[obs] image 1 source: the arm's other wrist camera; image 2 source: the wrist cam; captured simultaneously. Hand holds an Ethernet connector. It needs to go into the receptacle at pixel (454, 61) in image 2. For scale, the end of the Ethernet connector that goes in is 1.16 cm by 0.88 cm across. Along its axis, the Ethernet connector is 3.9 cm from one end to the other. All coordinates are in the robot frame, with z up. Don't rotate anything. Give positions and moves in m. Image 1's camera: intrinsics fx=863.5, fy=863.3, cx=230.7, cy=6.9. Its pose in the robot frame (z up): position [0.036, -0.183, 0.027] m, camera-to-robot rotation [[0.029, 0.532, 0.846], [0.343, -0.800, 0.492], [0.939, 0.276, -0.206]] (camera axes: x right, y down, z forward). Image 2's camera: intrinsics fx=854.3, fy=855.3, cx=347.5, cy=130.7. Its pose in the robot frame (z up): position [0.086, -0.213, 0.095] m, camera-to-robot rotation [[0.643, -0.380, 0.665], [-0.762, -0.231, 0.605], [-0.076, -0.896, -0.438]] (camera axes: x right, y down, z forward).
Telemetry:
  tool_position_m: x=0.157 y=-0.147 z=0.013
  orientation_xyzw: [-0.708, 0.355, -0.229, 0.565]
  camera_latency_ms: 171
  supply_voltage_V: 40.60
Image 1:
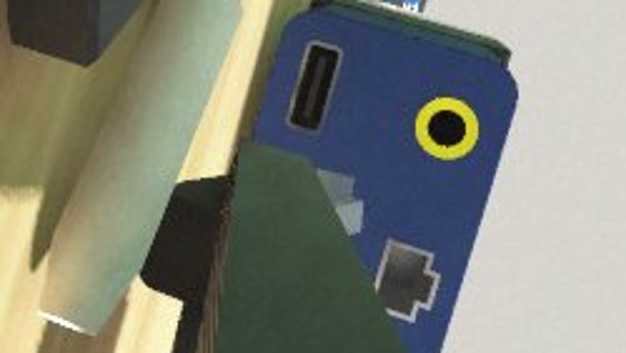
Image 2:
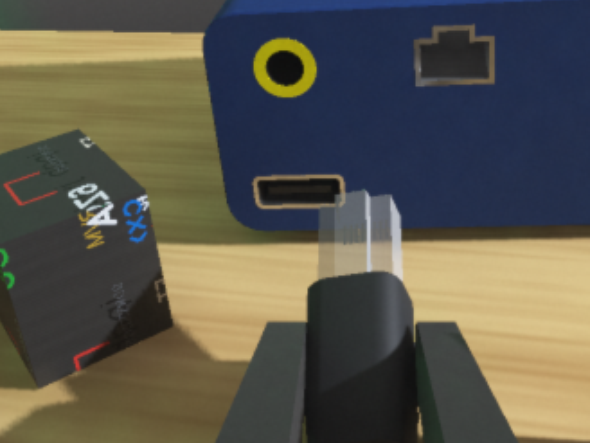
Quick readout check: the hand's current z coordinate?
0.013 m

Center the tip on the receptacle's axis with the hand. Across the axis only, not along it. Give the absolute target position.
x=0.166 y=-0.160 z=0.028
